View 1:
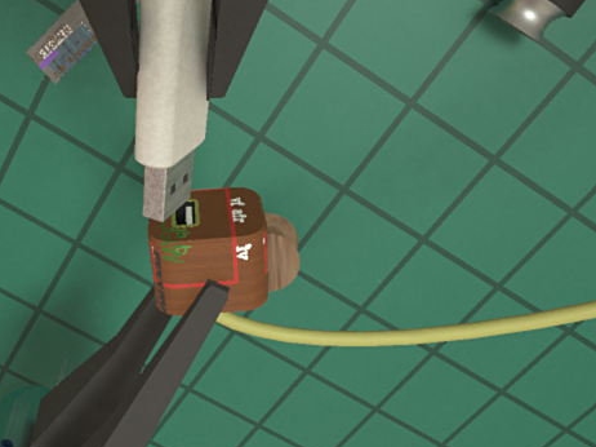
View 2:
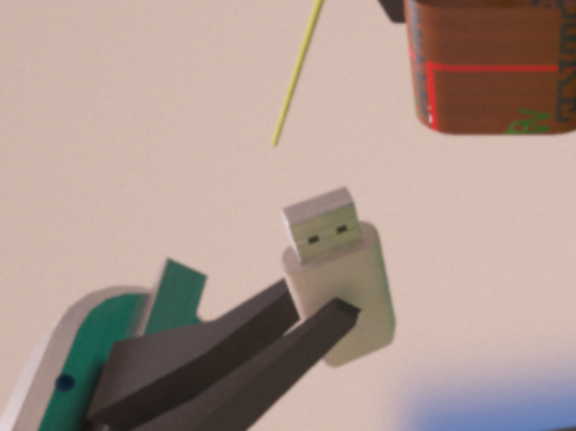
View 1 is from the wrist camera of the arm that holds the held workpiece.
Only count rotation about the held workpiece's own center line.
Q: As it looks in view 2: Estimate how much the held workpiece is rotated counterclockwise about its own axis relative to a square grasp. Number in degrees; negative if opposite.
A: 27

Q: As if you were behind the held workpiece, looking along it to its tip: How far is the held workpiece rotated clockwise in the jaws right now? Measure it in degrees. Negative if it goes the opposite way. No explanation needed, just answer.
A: 27

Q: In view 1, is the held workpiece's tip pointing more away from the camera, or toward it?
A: Away

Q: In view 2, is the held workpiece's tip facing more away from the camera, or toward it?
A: Toward

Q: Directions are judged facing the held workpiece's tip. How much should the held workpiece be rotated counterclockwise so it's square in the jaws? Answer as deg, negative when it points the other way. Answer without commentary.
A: -27
